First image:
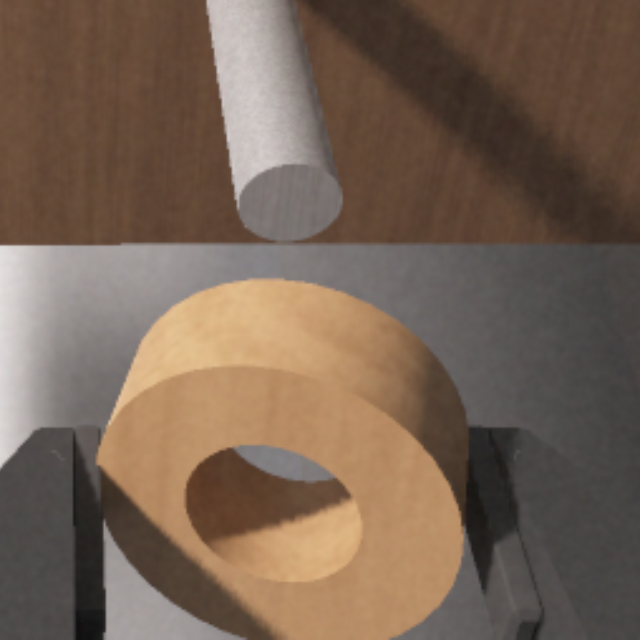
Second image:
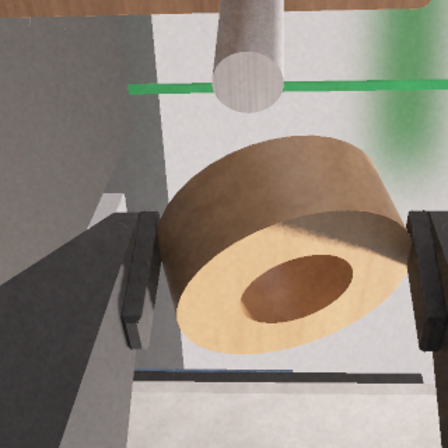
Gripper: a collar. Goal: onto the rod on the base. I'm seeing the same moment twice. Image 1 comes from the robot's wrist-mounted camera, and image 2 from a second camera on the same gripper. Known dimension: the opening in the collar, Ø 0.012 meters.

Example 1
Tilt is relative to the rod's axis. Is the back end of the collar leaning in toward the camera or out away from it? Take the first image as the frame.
toward
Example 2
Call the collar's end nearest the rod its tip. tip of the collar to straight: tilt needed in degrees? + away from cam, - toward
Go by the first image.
-13°
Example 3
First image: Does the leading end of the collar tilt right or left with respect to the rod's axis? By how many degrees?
Right, 15°
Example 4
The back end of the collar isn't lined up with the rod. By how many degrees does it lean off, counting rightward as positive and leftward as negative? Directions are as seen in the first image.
-15°
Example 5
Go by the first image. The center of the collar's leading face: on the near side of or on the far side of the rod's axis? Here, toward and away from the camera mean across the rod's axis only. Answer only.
Near side
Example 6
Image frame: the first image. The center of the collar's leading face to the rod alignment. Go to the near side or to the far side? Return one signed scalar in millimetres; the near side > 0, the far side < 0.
-1.6
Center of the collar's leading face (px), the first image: (293, 417)
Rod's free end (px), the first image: (290, 203)
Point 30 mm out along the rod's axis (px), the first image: (347, 495)
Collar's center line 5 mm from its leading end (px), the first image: (282, 465)
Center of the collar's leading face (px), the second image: (269, 217)
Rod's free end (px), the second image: (247, 83)
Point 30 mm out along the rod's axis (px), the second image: (238, 250)
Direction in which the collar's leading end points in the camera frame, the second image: [-0.26, -0.80, 0.54]
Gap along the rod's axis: 24.0 mm
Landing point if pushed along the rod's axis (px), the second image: (271, 89)
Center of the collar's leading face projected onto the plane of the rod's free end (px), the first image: (256, 195)
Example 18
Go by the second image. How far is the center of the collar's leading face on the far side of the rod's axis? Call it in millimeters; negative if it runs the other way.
0.8
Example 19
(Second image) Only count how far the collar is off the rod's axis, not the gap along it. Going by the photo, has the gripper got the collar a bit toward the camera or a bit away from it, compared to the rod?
A bit away from the camera, 0.8 mm.
